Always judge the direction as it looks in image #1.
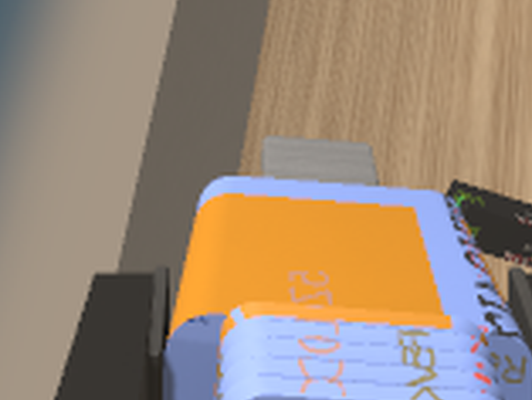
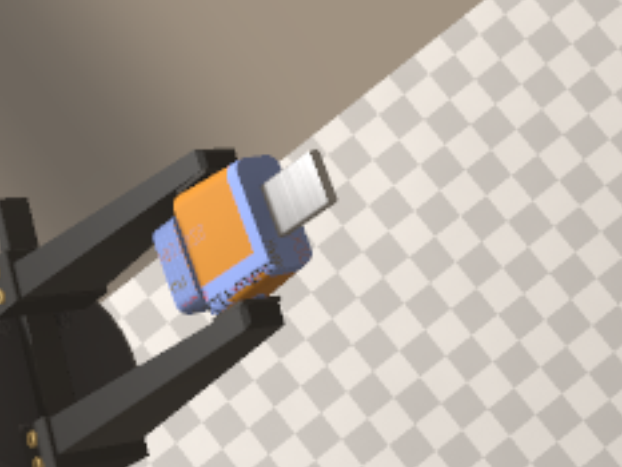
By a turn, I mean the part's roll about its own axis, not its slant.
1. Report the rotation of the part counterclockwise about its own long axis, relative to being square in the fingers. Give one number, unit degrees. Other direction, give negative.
-5
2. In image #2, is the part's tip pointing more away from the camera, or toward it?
toward
